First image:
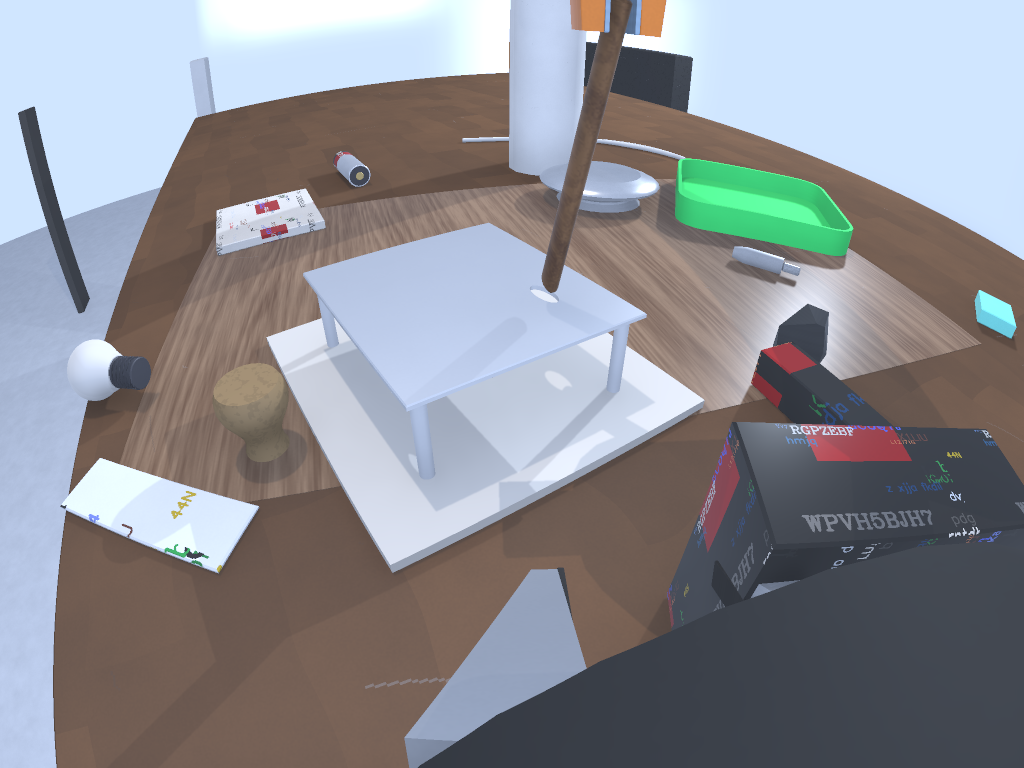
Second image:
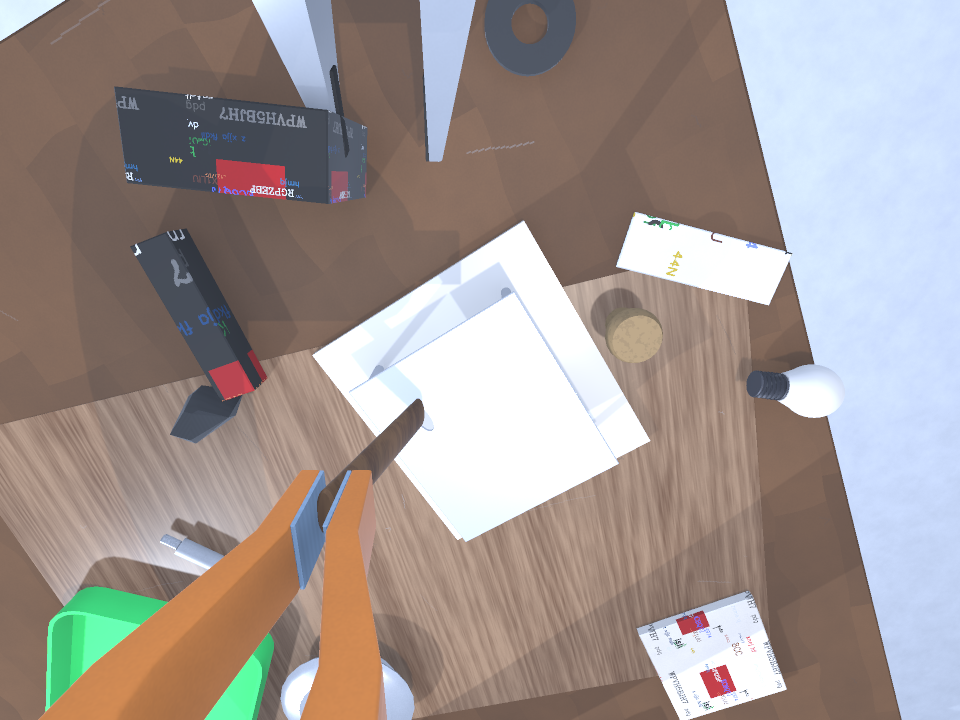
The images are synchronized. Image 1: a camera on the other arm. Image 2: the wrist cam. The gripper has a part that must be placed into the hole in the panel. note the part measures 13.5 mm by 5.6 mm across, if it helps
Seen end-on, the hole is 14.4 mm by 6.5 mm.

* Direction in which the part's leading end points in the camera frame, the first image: [-0.16, 0.67, 0.73]
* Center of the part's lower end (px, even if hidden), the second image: [418, 412]
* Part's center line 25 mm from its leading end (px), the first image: [566, 216]
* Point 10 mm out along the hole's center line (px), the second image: [420, 429]
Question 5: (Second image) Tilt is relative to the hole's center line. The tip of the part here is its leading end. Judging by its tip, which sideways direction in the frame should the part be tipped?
Left
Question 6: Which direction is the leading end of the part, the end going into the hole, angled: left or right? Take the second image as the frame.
right
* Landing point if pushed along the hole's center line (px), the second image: [420, 404]
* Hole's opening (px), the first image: [544, 293]
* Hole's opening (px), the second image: [423, 419]
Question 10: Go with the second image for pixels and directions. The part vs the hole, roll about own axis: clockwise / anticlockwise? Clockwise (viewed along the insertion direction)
Clockwise
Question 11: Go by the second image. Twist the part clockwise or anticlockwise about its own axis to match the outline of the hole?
Anticlockwise
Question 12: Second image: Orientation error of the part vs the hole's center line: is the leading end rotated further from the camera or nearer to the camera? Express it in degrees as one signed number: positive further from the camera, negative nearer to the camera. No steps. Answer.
7
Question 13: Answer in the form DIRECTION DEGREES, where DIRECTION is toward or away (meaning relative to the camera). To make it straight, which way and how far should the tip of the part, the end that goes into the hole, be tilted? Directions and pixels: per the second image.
toward 7
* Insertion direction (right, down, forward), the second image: [0.00, -0.34, 0.94]
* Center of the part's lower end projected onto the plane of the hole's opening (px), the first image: [548, 304]
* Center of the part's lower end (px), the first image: [549, 282]
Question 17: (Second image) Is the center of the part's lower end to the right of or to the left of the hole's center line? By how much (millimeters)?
Left, 3 mm
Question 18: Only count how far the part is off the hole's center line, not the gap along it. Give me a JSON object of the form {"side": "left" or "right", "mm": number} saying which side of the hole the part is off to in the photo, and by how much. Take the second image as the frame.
{"side": "left", "mm": 3}
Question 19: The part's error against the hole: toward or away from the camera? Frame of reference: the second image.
Toward
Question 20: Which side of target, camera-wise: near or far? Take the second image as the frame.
Near.
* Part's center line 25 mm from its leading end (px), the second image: [401, 431]
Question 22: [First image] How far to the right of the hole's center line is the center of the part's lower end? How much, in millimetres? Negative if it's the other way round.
2
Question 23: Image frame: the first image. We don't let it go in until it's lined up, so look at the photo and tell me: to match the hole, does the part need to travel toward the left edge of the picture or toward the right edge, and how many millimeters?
Toward the left edge, 2 mm
